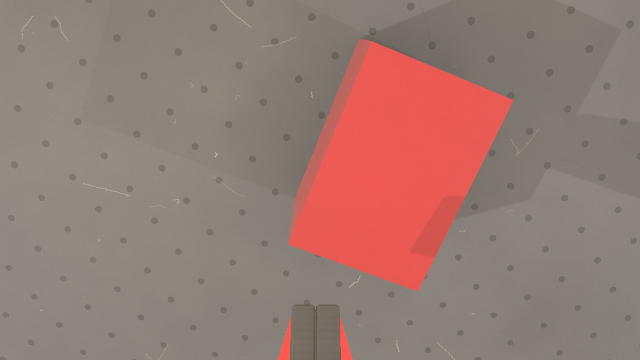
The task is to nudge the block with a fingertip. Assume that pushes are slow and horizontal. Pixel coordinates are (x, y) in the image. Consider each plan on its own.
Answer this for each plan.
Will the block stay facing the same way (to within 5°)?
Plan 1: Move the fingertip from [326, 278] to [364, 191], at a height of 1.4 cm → Yes.
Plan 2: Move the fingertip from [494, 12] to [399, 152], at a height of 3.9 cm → Yes.
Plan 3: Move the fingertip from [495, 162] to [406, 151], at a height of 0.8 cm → Yes.
